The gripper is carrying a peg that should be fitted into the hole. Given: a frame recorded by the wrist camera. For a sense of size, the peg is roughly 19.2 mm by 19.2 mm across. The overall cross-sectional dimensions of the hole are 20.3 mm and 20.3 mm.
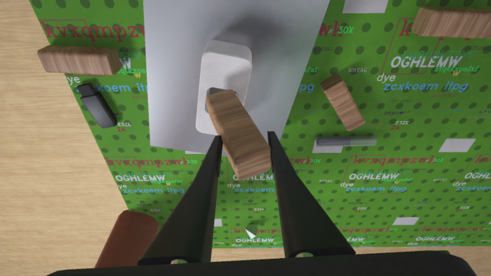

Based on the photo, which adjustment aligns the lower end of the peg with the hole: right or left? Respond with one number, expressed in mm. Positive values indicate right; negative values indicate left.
-0.1

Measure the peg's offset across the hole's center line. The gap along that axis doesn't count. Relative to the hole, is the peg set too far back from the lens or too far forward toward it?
Too far forward toward the lens, 3.3 mm.

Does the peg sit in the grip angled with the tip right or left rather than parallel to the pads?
Left

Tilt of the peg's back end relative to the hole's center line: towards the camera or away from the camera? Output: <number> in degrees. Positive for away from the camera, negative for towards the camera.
1

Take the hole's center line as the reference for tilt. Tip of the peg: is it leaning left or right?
Left.

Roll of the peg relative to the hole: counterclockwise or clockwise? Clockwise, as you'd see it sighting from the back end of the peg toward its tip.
Counterclockwise

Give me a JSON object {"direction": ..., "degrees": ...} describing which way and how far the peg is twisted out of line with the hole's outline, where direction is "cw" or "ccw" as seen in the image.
{"direction": "ccw", "degrees": 16}

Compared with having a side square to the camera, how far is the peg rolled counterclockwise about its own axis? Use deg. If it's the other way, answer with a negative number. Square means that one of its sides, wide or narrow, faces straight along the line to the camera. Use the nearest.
-15

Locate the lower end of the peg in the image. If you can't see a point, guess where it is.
x=221, y=103

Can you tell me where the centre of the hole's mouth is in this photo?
x=221, y=102

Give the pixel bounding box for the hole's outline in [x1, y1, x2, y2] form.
[205, 86, 238, 117]

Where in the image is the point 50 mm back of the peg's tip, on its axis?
x=248, y=155

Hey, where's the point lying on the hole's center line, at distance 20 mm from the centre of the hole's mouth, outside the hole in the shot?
x=218, y=118

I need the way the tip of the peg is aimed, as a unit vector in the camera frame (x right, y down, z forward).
[-0.36, -0.63, 0.69]

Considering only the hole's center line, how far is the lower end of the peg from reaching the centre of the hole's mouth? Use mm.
7.3 mm

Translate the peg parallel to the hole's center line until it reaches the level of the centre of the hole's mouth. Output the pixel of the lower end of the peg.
x=221, y=98
